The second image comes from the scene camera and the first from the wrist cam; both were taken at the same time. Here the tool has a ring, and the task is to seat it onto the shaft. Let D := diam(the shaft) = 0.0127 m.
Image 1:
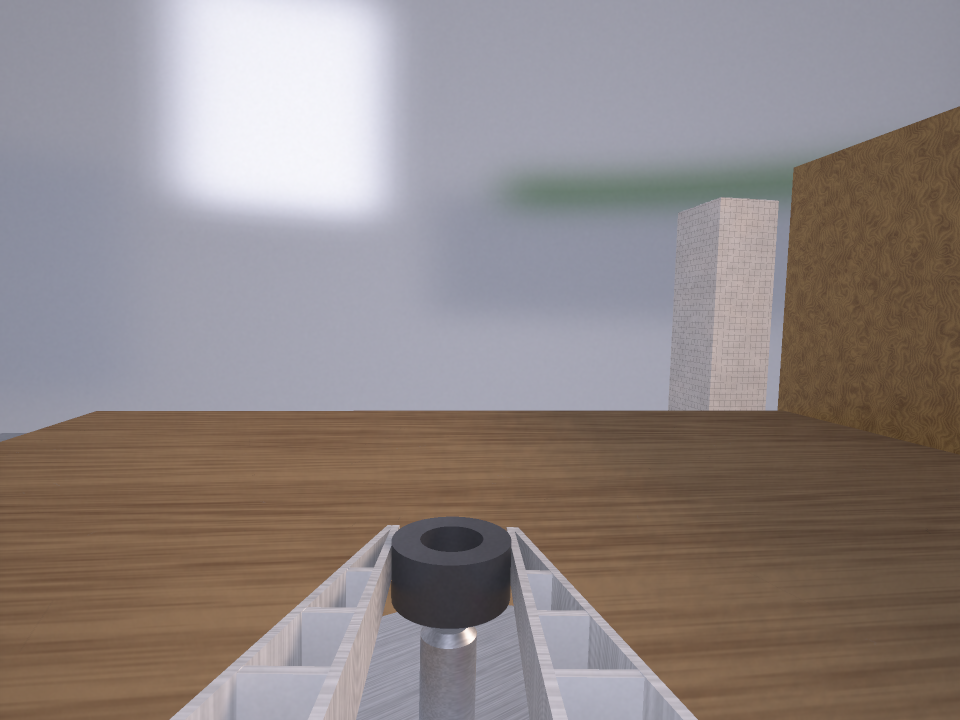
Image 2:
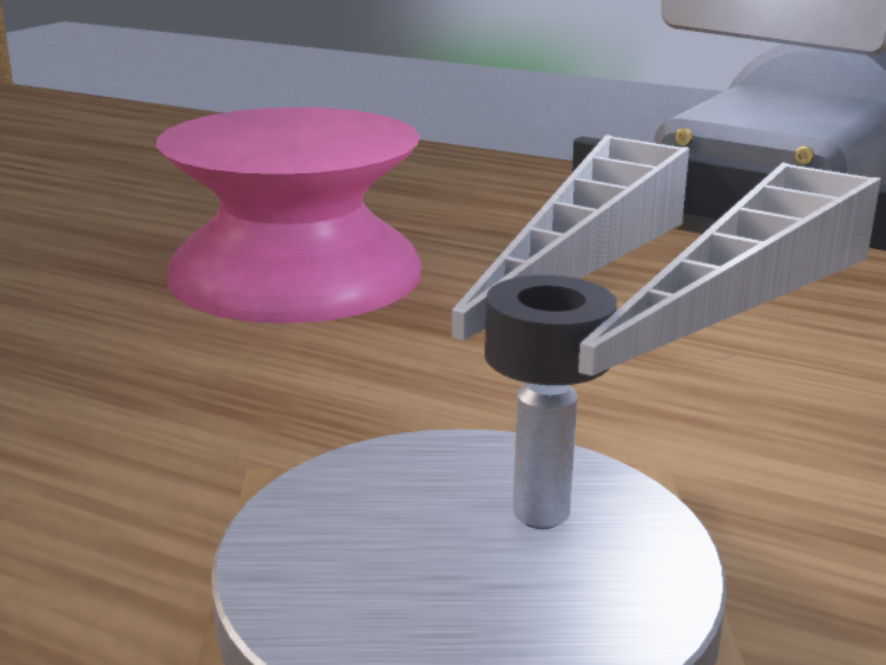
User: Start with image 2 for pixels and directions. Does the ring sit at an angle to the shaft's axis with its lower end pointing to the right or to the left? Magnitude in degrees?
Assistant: 0°
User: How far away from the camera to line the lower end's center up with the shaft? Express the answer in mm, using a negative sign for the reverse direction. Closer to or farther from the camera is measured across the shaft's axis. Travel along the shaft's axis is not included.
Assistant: -0.1
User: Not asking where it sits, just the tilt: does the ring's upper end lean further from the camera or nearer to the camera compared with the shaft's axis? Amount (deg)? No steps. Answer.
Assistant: 0°
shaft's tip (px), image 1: [448, 623]
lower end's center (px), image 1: [450, 596]
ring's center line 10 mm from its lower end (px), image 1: [451, 553]
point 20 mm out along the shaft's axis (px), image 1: [450, 537]
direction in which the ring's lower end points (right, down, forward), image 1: [-0.02, 1.00, 0.09]
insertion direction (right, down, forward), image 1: [-0.02, 1.00, 0.08]
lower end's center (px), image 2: [547, 358]
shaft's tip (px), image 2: [547, 385]
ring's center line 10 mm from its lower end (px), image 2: [550, 313]
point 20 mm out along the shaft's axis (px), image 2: [552, 297]
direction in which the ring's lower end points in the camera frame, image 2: [-0.02, 0.91, 0.41]
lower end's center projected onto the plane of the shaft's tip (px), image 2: [546, 385]
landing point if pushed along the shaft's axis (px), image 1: [450, 623]
